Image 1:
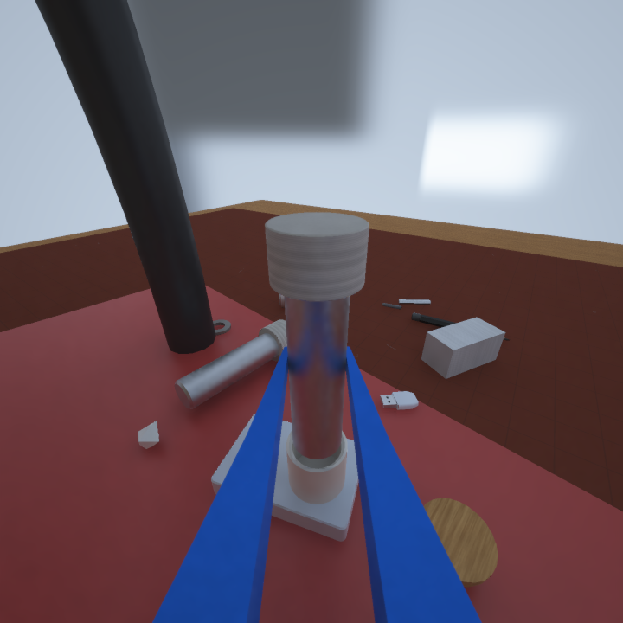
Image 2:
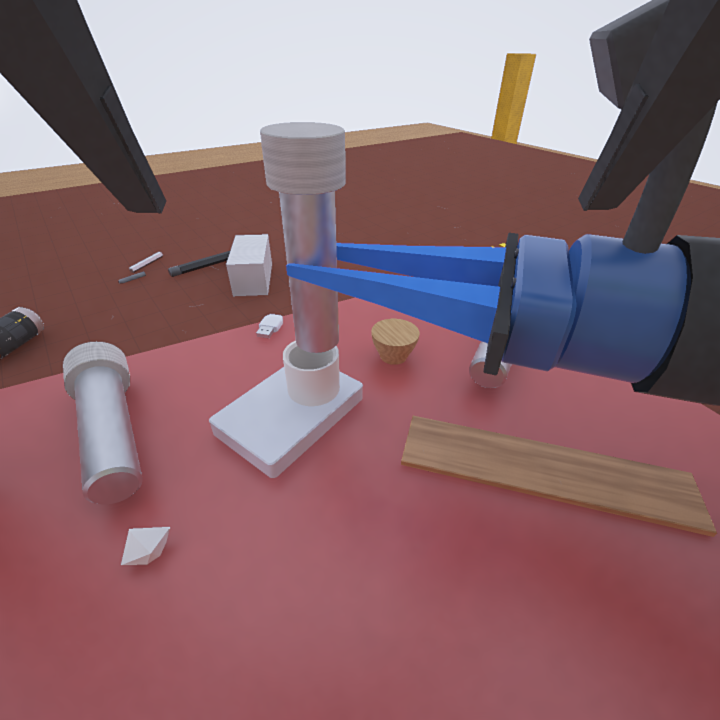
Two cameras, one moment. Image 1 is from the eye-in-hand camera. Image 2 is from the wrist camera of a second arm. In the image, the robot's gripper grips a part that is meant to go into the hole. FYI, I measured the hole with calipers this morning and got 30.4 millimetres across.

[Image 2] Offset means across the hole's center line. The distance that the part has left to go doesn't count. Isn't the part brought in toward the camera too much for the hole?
Yes
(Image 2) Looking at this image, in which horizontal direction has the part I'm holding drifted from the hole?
To the right.
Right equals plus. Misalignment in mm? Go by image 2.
5.1 mm
